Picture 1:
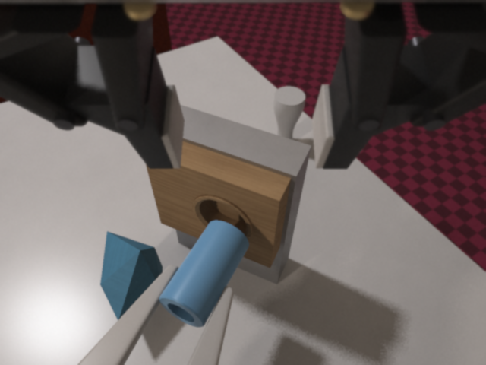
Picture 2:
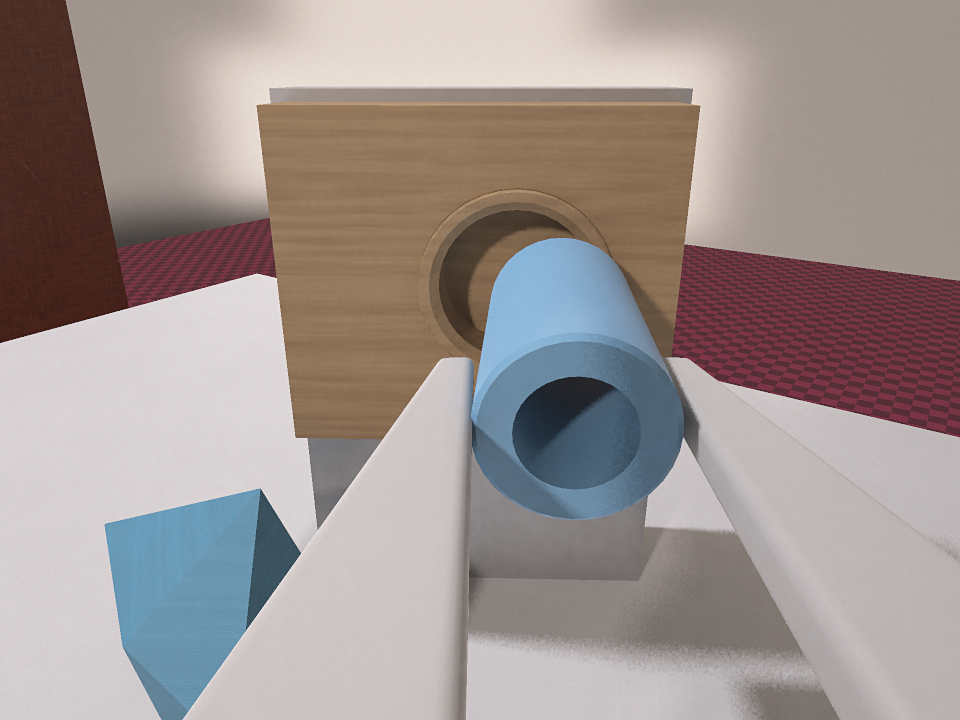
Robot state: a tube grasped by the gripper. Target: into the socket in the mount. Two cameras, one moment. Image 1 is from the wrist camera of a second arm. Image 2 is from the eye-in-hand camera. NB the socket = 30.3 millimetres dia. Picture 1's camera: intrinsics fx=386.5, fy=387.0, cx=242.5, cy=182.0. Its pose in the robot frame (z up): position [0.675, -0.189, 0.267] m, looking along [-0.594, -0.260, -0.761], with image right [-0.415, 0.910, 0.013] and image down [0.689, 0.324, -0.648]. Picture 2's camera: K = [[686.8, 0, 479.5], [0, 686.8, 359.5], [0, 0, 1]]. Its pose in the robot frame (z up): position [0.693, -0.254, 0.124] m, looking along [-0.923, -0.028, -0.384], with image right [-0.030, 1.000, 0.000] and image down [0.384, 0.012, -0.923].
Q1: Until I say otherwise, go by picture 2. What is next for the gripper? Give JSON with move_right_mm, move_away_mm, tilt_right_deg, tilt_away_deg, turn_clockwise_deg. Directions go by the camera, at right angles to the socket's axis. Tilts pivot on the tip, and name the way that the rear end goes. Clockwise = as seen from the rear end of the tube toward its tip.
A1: {"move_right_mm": -7.7, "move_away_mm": -2.3, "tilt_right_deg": 2, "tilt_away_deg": 0, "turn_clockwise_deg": 0}
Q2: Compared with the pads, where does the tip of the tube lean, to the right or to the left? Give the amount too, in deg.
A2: right, 4°
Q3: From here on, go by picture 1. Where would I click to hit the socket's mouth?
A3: (221, 220)
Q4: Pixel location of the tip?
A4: (228, 236)
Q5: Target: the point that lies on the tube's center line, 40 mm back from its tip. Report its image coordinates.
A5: (190, 297)
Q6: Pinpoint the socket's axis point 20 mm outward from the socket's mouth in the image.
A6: (204, 248)
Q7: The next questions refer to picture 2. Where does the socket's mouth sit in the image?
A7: (515, 290)
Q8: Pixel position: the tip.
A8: (559, 306)
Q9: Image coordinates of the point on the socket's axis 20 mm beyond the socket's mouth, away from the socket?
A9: (517, 324)
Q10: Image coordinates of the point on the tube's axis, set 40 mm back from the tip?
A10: (571, 402)
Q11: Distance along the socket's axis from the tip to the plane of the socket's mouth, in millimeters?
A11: 7.2 mm
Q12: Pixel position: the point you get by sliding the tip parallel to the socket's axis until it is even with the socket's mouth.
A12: (556, 295)
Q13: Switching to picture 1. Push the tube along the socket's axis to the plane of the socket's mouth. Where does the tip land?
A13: (233, 226)
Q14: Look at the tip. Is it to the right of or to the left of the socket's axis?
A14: right
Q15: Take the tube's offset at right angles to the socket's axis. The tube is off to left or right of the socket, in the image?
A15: Right
